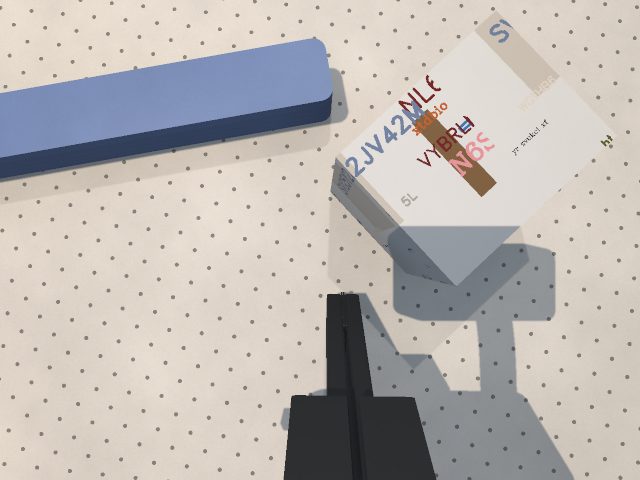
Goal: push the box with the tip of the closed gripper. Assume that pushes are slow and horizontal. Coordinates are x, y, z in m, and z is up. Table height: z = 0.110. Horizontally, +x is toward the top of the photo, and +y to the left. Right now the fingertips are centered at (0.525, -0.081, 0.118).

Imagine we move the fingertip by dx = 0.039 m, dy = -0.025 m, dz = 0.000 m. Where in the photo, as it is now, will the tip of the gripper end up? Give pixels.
(395, 225)

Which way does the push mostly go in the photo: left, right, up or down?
up

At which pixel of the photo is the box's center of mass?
(441, 170)

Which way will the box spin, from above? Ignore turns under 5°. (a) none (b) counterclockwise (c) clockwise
a
